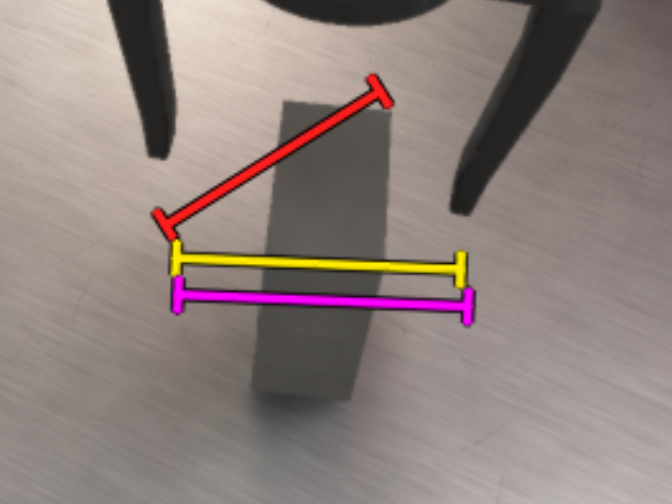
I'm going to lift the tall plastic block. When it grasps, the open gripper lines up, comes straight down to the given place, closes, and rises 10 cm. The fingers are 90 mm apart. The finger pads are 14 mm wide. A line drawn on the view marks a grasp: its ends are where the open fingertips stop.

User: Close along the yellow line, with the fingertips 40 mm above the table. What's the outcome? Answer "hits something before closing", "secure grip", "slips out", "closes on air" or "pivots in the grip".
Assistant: secure grip
